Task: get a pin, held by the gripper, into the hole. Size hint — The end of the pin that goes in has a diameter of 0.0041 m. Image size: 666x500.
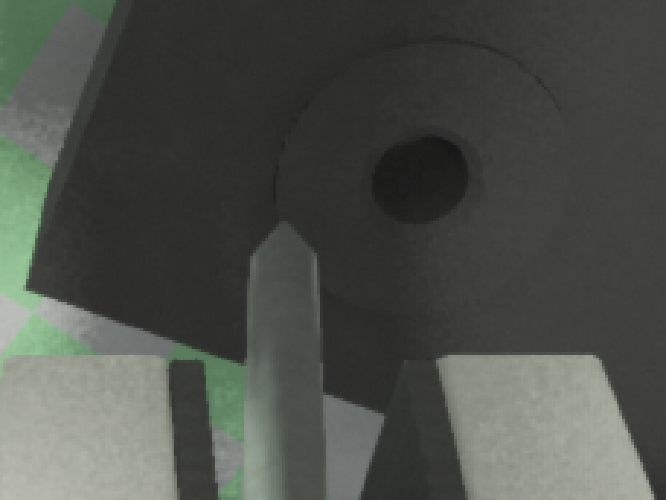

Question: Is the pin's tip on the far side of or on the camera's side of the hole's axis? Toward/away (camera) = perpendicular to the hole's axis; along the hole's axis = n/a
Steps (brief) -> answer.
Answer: Leading end at (283, 225), hole at (421, 185)
Gap along the axis ≈ 11.3 mm
Pushed straight in, it lands at (277, 159)
Its miss has a component of 56.9 px towards the camera
Scale that way ≈ 13.29 px/mm
Offset = 56.9 / 13.29 = 4.3 mm
Final answer: camera's side

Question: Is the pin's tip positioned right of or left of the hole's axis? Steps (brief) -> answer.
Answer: Leading end at (283, 225), hole at (421, 185)
Gap along the axis ≈ 11.3 mm
Pushed straight in, it lands at (277, 159)
Its miss has a component of 137.1 px left
Scale that way ≈ 14.67 px/mm
Offset = 137.1 / 14.67 = 9.3 mm
Final answer: left

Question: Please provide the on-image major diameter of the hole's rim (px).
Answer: 100

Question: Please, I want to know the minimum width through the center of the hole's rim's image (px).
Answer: 87

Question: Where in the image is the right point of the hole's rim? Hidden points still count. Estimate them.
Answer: (470, 174)

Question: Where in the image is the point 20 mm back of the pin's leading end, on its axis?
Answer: (284, 376)

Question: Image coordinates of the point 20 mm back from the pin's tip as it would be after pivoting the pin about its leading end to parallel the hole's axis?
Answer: (296, 375)

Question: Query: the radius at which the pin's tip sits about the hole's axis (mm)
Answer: 10.3
